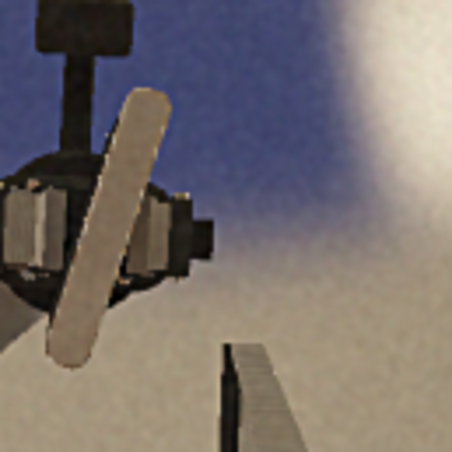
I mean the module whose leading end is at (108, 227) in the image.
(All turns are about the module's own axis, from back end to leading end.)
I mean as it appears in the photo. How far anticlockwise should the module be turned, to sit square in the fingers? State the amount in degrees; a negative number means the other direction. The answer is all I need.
15

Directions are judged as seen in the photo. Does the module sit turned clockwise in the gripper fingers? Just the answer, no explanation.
yes

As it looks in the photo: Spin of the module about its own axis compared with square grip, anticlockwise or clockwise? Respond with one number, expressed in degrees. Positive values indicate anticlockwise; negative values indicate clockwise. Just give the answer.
-15

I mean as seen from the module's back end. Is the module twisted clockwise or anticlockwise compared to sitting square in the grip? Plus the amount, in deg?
15° anticlockwise
